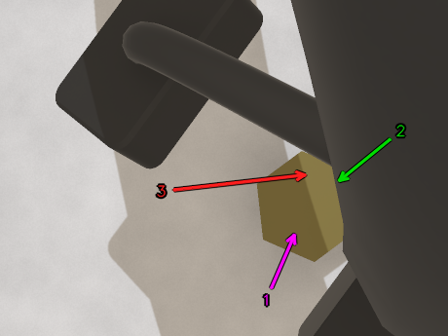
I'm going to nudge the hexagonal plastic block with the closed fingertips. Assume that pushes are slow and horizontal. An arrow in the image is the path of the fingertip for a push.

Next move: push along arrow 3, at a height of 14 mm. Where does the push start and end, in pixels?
From [174, 189] to [304, 174]

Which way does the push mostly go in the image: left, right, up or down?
right

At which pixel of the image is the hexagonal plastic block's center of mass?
[307, 206]

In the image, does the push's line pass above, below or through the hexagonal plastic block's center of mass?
Above it

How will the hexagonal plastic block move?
It slides, and turns clockwise by about 40° (seen from above).
